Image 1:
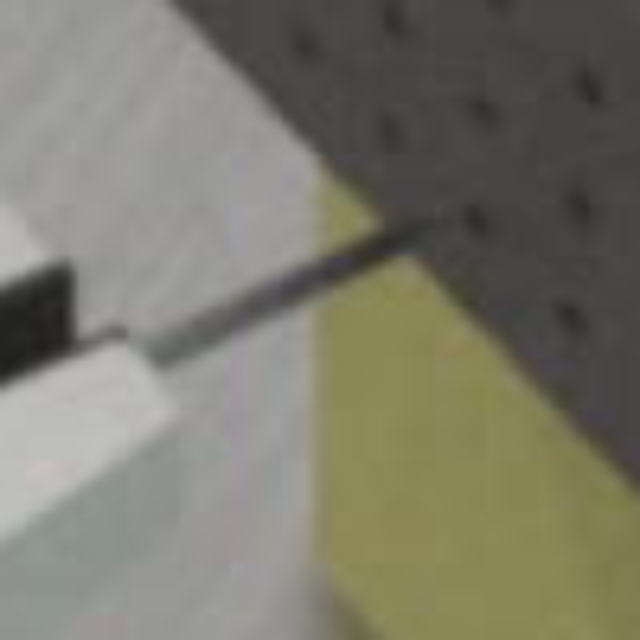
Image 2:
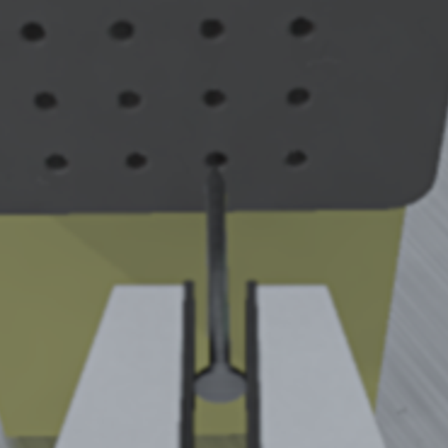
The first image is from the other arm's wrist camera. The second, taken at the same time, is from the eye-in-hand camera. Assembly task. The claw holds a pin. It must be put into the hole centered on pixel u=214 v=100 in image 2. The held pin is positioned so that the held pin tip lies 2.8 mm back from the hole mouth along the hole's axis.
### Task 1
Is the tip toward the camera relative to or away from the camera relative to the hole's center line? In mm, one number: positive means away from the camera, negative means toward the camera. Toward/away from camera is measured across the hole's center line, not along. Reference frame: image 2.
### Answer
+7.2
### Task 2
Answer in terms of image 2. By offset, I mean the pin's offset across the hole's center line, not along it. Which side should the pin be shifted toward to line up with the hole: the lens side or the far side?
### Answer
the lens side
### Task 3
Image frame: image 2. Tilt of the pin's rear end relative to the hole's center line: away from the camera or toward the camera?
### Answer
toward
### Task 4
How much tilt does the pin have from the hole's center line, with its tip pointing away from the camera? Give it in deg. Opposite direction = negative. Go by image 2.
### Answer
+2
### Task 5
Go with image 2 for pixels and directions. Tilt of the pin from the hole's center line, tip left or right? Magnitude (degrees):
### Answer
left, 1°
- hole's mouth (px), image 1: (484,116)
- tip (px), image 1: (440,219)
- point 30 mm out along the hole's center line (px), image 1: (50,323)
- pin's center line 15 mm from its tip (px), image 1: (235,316)
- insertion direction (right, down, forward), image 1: [0.85, -0.41, 0.34]
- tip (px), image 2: (214,164)
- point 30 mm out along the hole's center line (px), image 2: (213,311)
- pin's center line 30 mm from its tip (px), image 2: (220,372)
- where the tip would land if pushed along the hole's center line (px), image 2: (214,148)
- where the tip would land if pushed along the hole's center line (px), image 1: (478,200)
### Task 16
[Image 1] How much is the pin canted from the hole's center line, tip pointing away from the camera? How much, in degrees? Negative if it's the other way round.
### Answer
+2
